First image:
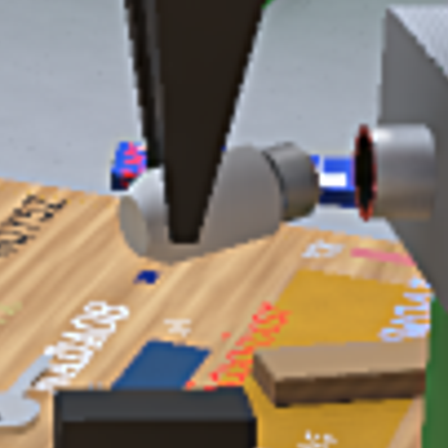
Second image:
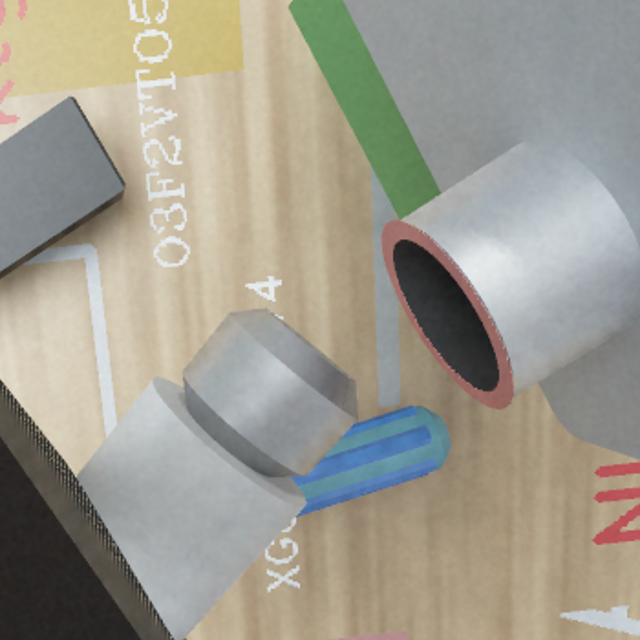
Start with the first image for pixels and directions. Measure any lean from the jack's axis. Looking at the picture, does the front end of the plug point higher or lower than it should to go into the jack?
higher
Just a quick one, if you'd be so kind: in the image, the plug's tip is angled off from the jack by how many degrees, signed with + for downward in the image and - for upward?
-13°
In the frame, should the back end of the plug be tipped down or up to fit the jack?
up
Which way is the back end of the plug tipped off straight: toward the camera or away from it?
The back end is tipped toward the camera.
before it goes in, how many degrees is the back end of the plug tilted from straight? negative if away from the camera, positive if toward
+16°
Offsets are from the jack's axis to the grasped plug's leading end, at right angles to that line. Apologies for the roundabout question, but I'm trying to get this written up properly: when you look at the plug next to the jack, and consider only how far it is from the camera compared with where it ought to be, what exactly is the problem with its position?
It's too far from the camera
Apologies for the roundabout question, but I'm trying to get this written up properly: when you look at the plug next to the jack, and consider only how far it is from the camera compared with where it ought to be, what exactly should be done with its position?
Move it closer to the camera
